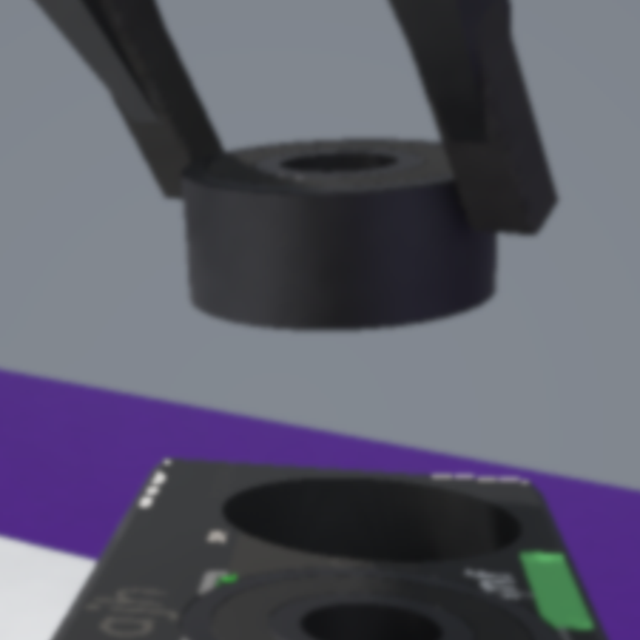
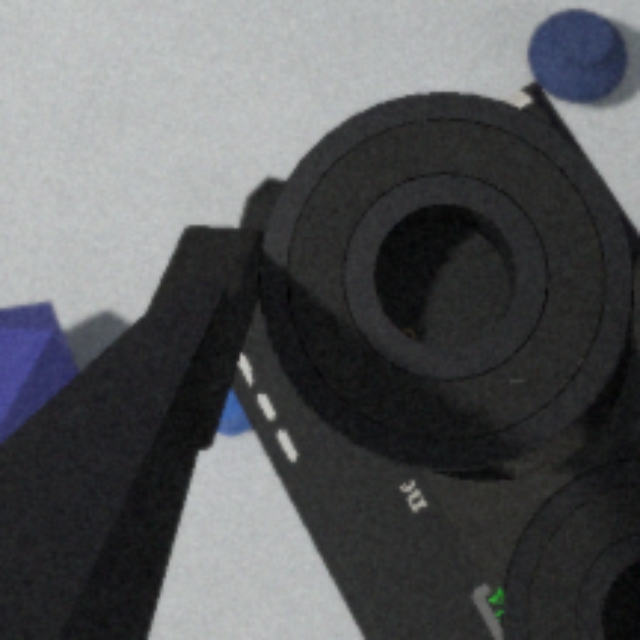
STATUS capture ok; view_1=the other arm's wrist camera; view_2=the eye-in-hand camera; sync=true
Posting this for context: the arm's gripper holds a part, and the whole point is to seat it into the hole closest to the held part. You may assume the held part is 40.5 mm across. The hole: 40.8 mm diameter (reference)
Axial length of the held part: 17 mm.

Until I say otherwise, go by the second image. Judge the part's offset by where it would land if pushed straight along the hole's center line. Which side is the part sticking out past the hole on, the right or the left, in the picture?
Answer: left

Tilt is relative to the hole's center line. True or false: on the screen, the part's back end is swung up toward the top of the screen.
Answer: False

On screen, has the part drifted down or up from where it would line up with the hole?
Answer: Down

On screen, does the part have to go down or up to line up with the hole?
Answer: Up
